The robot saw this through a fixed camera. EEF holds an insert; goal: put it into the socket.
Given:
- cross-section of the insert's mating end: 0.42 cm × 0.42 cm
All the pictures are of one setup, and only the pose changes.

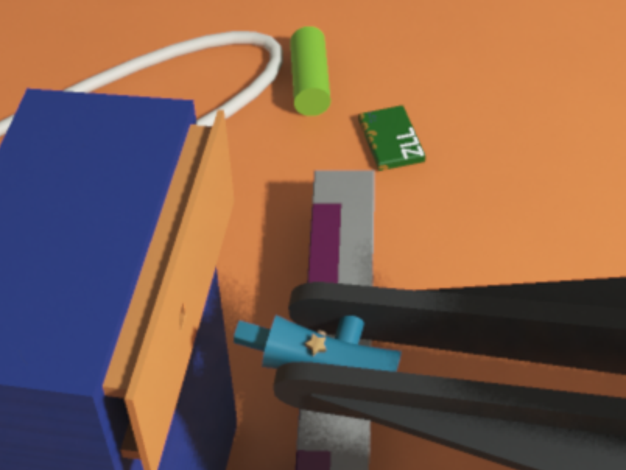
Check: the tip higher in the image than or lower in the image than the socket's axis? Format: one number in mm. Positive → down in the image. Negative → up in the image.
1.8
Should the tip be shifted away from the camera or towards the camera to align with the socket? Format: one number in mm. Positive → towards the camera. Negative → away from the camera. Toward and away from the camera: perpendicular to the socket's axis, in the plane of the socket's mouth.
2.1
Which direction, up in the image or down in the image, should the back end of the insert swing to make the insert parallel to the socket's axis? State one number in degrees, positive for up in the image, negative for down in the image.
9.6
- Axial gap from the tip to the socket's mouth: 11.6 mm

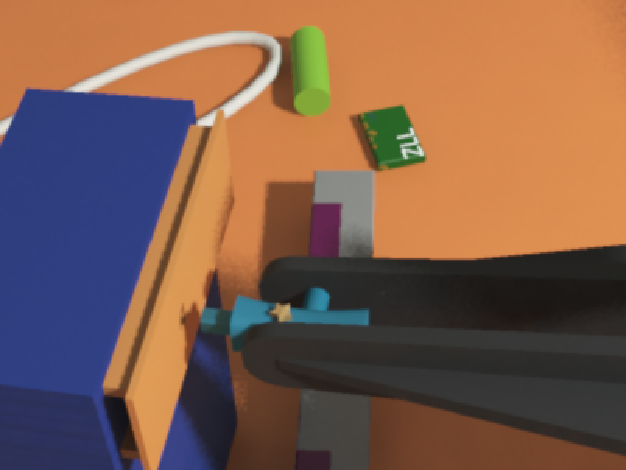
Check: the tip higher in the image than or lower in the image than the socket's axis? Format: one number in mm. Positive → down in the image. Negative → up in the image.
0.1
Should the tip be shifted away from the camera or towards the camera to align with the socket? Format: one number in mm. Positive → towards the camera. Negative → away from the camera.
0.0
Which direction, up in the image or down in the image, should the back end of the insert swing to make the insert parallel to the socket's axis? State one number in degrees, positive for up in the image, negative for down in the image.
-0.1
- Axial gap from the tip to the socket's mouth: 4.5 mm

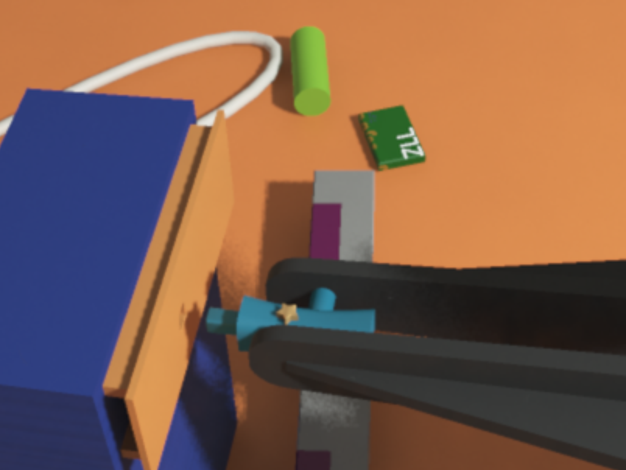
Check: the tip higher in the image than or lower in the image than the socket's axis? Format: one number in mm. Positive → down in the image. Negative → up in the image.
0.0
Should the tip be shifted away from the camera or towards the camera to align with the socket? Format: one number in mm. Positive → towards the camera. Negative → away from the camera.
0.0
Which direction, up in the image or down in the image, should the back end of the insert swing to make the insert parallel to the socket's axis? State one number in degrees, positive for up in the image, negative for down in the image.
0.0
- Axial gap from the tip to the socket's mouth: 5.8 mm

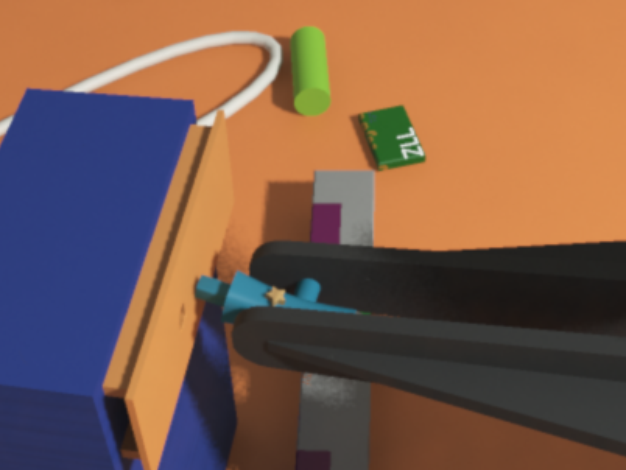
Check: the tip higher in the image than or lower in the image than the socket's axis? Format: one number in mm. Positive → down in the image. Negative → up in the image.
-7.1
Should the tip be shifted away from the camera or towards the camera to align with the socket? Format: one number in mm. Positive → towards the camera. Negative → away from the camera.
8.4
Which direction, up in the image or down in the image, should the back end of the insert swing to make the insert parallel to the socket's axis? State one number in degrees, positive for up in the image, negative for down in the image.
12.3
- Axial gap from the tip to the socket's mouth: 0.7 mm

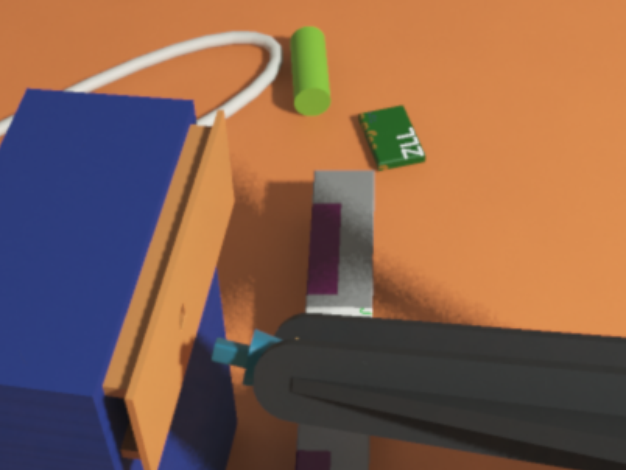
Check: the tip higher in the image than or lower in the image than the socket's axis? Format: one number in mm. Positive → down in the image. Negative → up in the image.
6.0
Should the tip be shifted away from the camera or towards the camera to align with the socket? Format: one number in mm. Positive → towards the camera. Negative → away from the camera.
-4.5
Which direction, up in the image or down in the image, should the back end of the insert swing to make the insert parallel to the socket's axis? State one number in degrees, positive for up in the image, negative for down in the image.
6.6
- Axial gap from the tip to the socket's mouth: 8.7 mm
